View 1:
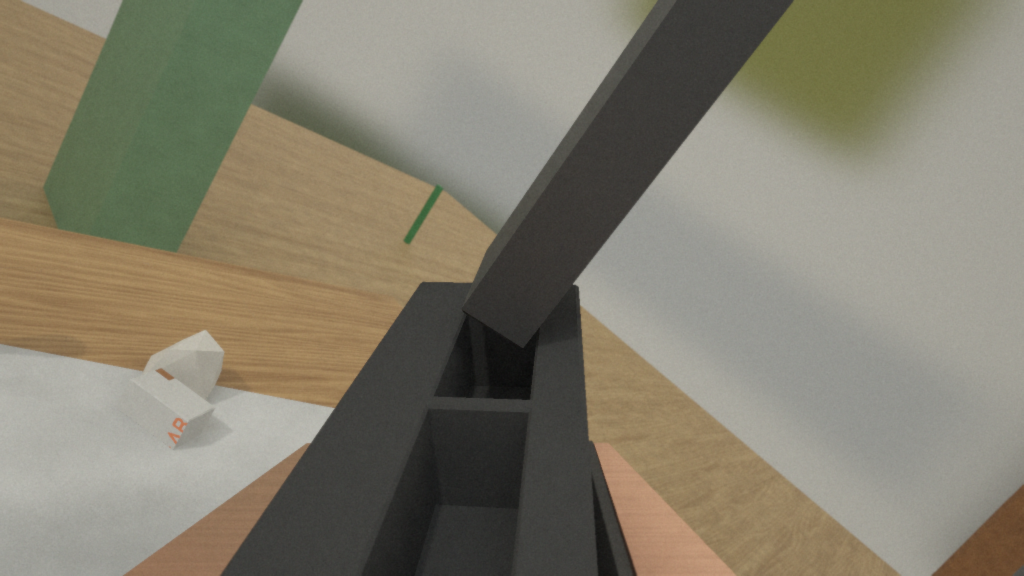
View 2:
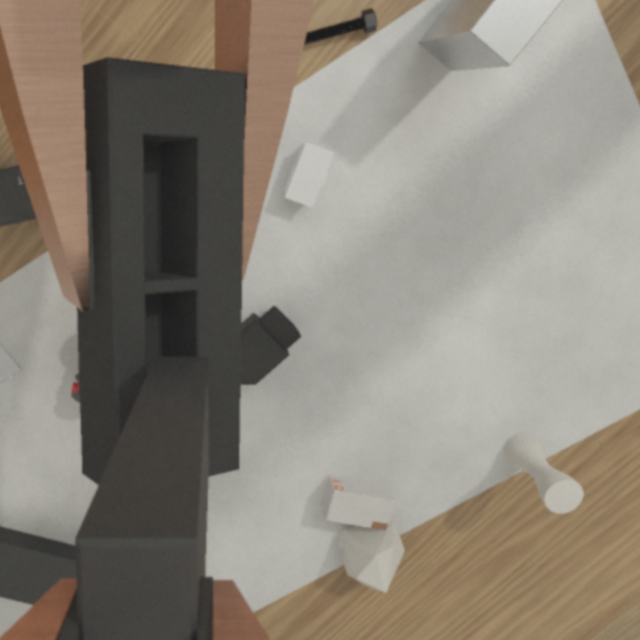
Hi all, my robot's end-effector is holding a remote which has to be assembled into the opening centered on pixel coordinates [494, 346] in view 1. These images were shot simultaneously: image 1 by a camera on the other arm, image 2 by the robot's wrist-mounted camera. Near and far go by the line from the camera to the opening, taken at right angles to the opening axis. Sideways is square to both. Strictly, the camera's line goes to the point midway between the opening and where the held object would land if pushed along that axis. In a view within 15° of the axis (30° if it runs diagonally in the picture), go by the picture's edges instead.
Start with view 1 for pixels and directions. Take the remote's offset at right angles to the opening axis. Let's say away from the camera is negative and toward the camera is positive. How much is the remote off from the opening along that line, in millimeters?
-17.2 mm
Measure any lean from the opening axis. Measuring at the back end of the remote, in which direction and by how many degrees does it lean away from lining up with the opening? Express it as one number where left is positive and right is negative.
-34°
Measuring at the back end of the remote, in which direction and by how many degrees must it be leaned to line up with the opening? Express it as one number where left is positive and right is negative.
+34°
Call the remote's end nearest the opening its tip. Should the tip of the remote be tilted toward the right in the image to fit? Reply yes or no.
yes
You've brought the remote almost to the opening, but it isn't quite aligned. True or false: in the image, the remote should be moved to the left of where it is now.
True
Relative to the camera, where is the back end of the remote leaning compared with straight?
Toward the camera
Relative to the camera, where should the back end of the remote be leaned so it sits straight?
Away from the camera
